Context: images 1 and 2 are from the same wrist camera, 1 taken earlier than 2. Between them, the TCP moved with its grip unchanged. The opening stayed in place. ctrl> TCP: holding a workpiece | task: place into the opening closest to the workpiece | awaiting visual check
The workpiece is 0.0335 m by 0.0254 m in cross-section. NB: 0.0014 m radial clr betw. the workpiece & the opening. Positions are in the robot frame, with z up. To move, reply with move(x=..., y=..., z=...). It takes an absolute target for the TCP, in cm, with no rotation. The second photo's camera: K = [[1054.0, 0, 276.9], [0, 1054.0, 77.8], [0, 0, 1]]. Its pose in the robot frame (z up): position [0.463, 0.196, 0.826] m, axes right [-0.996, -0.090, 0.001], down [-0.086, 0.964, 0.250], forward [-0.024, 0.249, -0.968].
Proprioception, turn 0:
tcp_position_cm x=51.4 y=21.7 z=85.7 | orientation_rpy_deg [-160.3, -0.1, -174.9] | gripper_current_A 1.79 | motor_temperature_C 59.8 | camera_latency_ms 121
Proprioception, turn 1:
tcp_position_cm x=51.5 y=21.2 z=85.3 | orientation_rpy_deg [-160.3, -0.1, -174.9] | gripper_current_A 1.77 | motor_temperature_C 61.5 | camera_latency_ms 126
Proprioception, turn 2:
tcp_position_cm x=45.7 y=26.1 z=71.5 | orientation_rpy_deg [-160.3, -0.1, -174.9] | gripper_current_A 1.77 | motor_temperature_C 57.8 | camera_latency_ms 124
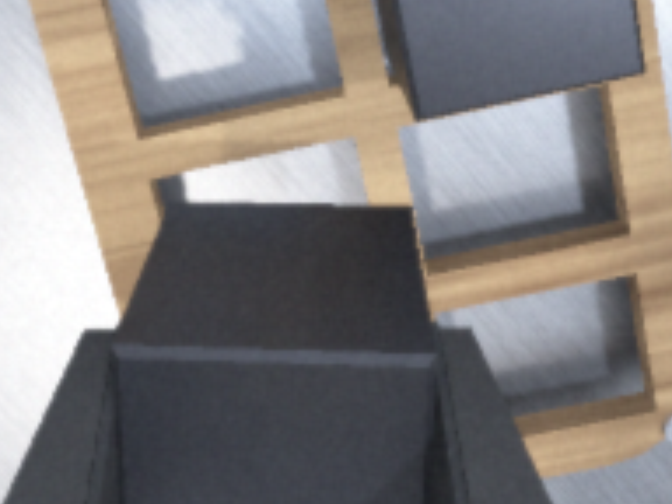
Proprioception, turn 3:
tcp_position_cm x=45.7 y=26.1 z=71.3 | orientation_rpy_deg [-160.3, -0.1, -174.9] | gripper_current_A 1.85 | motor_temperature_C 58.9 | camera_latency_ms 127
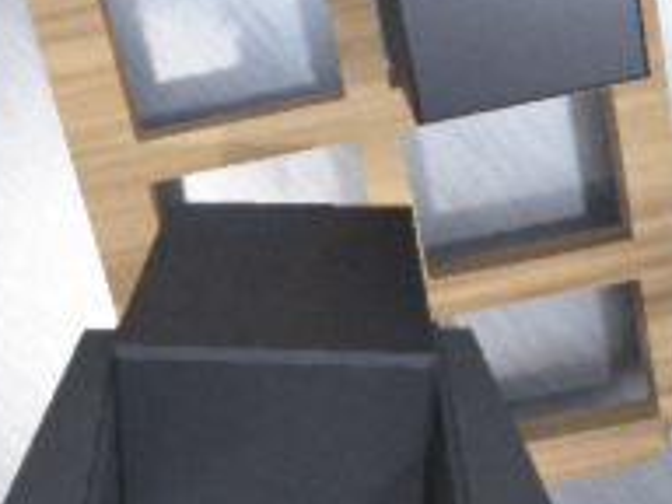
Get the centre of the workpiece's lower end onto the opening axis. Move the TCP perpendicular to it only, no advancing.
move(x=46.0, y=26.8, z=71.3)

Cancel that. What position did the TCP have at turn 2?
x=45.7 y=26.1 z=71.5
